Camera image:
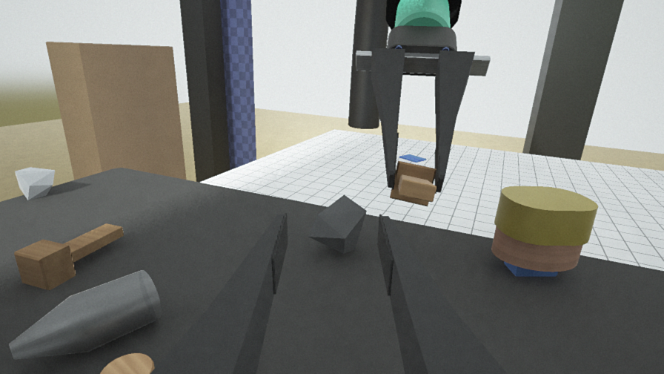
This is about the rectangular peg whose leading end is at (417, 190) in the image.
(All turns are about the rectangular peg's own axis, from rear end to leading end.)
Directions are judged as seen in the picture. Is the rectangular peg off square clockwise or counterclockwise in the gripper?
clockwise
